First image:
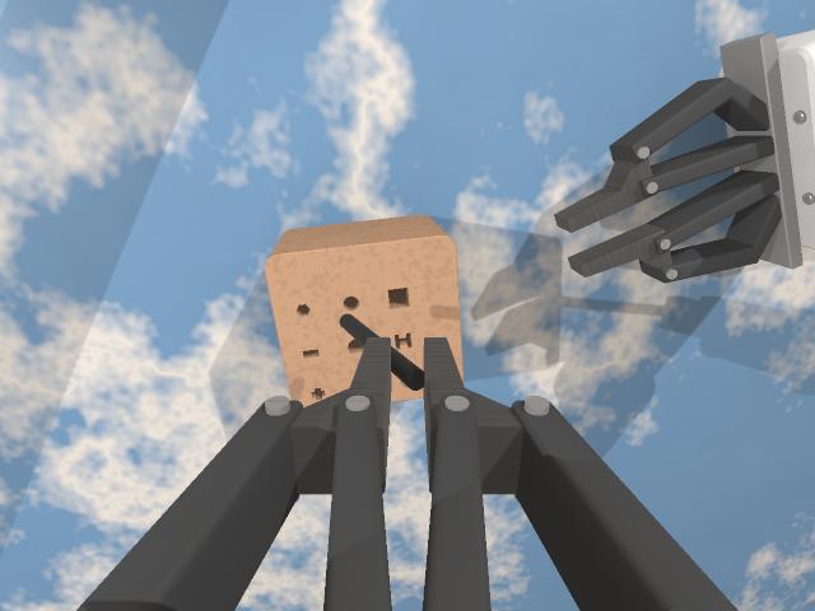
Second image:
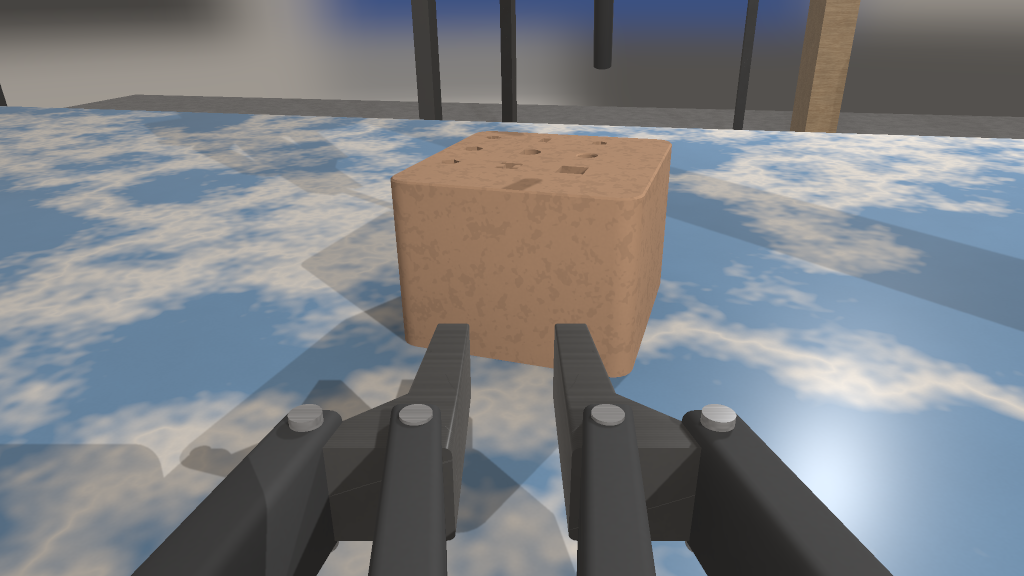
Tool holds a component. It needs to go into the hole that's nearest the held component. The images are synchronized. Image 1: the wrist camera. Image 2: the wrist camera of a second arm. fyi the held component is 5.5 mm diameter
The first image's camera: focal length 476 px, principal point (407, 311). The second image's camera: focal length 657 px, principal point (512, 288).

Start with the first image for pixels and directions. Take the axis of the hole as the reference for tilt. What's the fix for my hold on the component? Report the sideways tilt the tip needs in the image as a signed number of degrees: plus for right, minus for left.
18°
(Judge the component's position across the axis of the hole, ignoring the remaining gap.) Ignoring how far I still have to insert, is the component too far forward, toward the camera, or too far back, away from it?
It's too far forward.
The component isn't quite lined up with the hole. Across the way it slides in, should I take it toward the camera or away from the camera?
away
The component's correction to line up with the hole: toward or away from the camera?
Away
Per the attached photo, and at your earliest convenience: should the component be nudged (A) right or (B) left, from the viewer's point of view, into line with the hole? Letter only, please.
A
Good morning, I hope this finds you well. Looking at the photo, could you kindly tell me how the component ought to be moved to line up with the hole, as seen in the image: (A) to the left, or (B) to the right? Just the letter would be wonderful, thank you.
B
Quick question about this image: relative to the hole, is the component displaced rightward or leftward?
It's displaced leftward.
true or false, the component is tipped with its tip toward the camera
false
